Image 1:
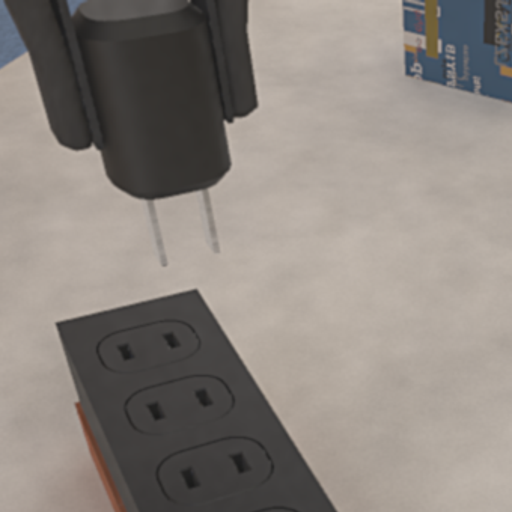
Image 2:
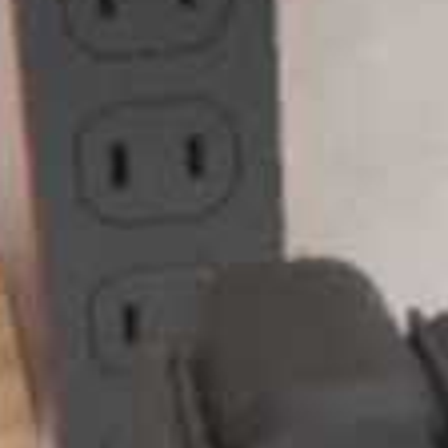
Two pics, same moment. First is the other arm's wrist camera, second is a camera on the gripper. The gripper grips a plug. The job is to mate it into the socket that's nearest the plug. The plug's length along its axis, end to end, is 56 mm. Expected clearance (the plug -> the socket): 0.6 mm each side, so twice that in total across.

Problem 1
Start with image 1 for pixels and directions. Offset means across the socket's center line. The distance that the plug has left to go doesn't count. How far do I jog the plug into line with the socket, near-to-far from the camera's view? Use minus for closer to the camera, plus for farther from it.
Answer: -1.7 mm

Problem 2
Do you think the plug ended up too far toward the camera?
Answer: No

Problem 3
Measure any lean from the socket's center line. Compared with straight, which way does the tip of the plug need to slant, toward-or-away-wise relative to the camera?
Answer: Away from the camera

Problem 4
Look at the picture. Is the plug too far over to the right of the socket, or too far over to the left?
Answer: right
